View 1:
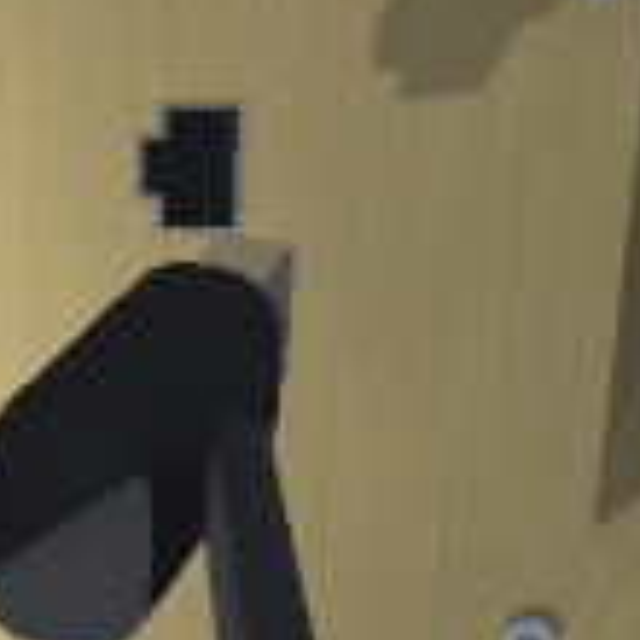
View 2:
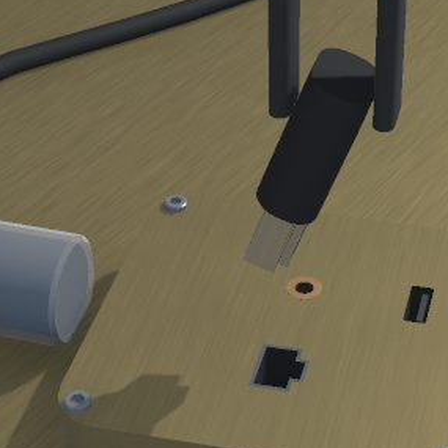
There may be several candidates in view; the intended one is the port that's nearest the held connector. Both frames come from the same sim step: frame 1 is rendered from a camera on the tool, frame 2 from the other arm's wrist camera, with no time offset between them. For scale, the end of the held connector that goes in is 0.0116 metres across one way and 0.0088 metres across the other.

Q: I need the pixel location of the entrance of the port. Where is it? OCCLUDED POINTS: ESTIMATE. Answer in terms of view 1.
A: (200, 167)

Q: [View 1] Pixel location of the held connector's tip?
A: (254, 302)

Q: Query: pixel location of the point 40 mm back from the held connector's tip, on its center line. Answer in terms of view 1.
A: (90, 495)

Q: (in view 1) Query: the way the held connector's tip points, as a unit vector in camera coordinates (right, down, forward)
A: [0.37, -0.32, 0.87]

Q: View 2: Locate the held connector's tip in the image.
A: (264, 250)

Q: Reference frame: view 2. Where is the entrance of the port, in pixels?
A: (276, 367)

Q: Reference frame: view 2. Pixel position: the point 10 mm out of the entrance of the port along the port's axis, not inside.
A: (276, 331)

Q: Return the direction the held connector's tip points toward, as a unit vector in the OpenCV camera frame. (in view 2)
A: [-0.37, 0.71, 0.59]

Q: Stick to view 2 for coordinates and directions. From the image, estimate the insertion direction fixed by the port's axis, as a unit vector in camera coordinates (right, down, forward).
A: [-0.03, 0.80, 0.60]

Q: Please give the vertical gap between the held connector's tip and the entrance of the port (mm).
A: 27.5 mm

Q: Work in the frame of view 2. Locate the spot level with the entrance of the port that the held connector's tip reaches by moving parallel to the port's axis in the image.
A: (265, 351)

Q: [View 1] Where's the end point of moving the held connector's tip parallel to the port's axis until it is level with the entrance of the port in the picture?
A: (232, 211)

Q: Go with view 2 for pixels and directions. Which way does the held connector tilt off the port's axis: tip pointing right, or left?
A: left

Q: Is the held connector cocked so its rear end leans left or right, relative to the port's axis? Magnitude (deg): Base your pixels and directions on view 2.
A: right, 20°

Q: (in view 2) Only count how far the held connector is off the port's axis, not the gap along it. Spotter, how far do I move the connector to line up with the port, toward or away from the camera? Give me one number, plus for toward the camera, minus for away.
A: +5.1 mm

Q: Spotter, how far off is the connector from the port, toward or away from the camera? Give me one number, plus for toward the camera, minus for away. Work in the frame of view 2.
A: -5.1 mm

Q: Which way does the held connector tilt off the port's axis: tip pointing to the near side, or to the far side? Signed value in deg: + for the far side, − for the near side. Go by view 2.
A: 4

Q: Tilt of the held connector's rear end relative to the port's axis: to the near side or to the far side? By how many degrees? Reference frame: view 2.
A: near side, 4°
